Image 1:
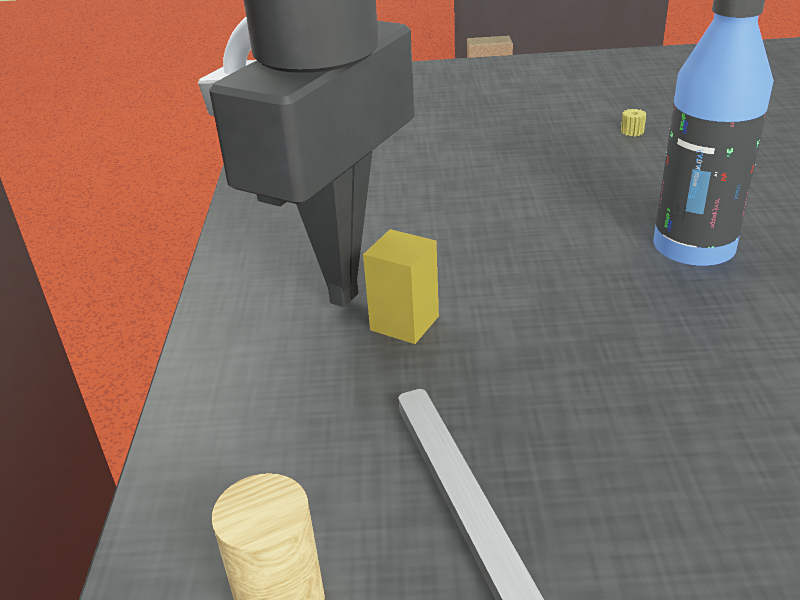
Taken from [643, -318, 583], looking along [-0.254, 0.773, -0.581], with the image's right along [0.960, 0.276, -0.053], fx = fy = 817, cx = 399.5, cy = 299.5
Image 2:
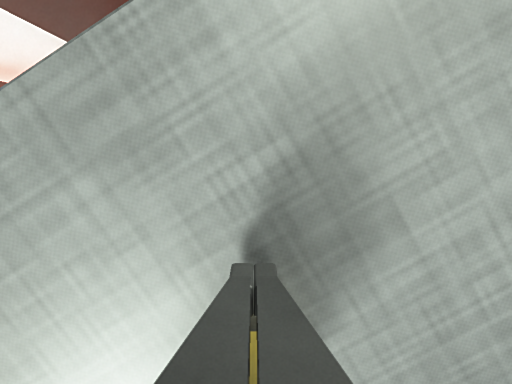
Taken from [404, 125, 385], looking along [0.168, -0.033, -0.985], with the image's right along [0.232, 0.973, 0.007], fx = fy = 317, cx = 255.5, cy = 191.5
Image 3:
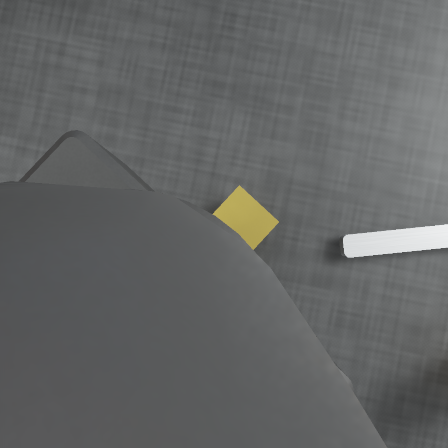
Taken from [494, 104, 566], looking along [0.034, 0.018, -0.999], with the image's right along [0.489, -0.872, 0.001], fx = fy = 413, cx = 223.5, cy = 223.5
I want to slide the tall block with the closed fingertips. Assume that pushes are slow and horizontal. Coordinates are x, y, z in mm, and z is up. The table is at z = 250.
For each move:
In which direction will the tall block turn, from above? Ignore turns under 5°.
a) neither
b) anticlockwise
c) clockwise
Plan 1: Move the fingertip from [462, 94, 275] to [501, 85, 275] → b
